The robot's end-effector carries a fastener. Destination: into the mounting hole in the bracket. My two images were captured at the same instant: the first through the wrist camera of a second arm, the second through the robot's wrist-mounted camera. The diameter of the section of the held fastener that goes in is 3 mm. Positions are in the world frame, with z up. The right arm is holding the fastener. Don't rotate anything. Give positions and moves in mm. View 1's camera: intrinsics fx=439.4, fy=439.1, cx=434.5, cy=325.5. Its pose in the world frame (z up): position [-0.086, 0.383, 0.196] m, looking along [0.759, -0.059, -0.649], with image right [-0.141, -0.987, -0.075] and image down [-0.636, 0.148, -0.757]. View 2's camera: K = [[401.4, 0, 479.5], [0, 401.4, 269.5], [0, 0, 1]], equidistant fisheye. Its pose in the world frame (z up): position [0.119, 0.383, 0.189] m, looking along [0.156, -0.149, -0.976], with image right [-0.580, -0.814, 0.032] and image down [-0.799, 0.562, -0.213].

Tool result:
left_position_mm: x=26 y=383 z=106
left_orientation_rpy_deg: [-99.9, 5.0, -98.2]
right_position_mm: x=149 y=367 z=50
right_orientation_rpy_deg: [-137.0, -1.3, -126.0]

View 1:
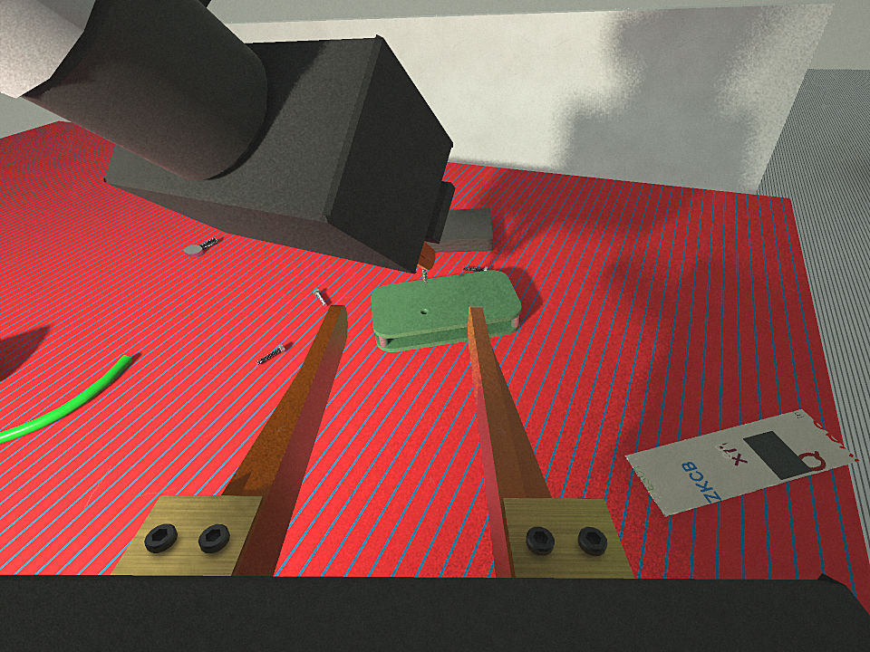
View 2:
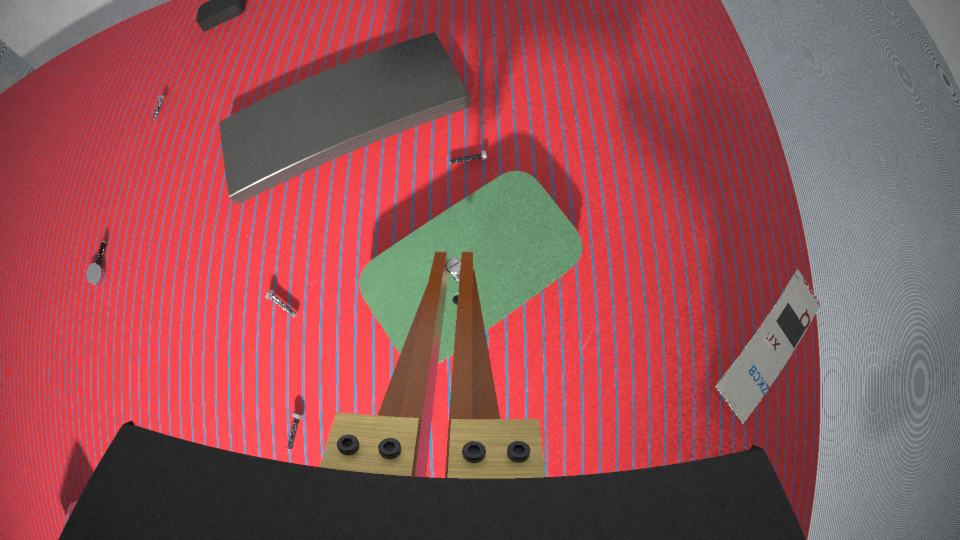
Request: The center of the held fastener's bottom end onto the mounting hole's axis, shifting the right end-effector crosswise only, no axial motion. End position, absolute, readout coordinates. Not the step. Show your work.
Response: Now at x=149 y=367 z=50
Move by x=-4 y=3 z=0
x: 149 - 4 = 145
y: 367 + 3 = 370
z: 50 + 0 = 50
Answer: x=145 y=370 z=50
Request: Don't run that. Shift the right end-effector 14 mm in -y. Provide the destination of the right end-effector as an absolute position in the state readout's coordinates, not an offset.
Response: x=149 y=353 z=50
